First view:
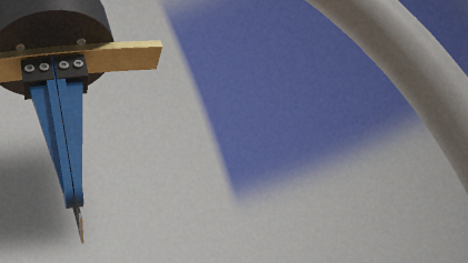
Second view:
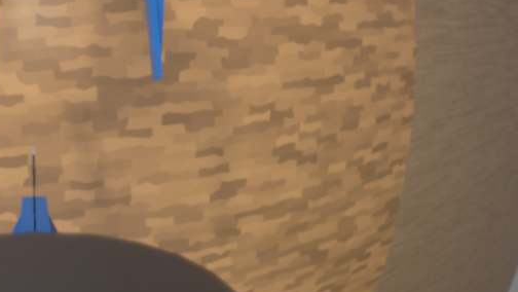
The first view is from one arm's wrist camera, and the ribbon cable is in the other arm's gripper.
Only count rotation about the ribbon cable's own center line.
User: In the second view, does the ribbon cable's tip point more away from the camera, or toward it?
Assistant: Away
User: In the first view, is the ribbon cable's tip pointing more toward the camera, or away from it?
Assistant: Toward
